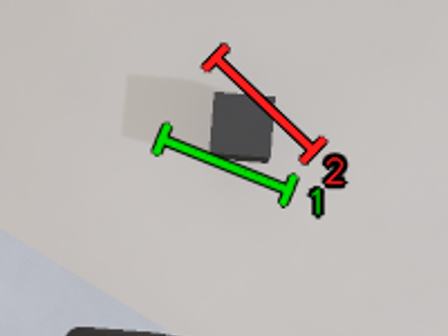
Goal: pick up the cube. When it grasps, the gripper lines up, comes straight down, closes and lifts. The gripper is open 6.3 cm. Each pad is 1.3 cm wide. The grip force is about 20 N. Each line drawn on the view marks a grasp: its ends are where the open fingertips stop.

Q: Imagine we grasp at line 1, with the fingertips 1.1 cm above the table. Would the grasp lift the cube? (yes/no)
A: no
